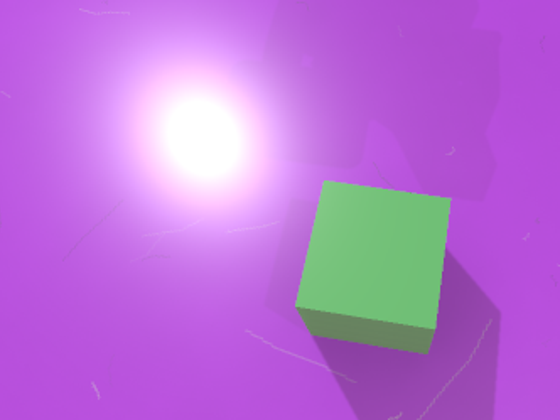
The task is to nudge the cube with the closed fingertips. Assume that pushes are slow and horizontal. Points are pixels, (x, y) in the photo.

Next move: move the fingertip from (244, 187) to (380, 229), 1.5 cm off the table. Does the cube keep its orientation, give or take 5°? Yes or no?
No
